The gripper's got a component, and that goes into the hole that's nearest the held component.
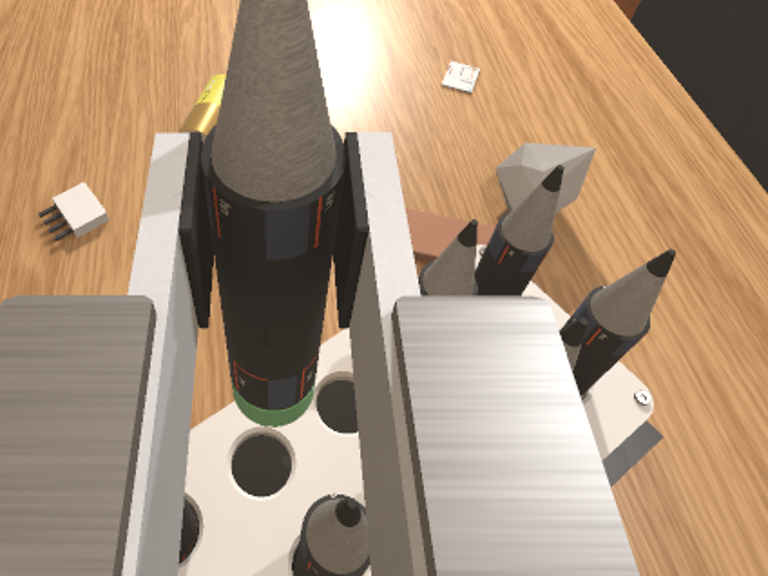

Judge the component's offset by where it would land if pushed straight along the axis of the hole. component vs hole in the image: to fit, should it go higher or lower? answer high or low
high

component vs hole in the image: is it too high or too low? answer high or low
low

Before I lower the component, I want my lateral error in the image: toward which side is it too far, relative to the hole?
The right.
